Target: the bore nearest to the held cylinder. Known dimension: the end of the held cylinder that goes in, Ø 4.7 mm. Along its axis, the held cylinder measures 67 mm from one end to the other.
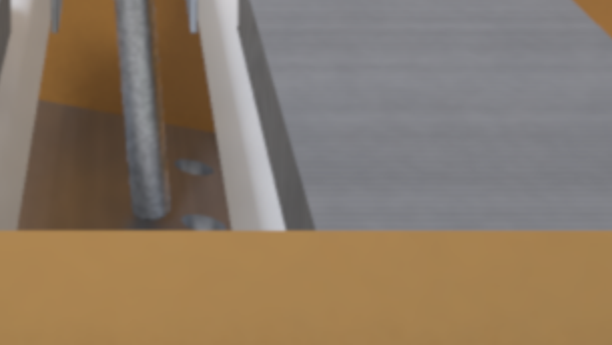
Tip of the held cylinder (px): (151, 212)
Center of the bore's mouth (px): (203, 223)
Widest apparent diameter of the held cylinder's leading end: 31 px
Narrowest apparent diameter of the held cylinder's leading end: 15 px
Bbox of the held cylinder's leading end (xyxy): [136, 205, 167, 220]
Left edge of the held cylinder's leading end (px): (136, 212)
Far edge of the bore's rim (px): (204, 215)
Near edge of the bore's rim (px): (202, 232)
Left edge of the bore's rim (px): (181, 218)
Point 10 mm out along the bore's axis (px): (219, 145)
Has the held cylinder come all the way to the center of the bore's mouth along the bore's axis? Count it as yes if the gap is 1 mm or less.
Yes
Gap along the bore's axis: 0.7 mm
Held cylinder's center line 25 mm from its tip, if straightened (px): (192, 13)
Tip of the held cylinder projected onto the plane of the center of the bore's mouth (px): (150, 218)
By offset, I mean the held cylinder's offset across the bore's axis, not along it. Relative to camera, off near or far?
Near
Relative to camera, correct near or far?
Far
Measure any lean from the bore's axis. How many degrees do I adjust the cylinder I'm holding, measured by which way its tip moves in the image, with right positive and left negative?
-15°
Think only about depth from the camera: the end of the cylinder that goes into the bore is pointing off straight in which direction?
Away from the camera
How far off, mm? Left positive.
6.4 mm
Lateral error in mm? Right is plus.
-6.4 mm
